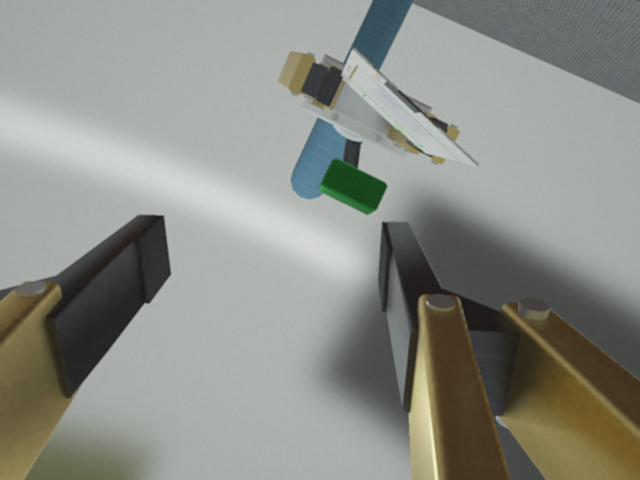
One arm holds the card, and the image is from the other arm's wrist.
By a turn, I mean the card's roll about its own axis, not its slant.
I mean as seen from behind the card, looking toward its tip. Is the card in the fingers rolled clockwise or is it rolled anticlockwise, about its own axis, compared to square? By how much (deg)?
16° anticlockwise

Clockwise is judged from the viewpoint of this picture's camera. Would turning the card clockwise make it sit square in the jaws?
no

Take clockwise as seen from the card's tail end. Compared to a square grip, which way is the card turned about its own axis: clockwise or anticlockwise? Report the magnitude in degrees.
16° anticlockwise
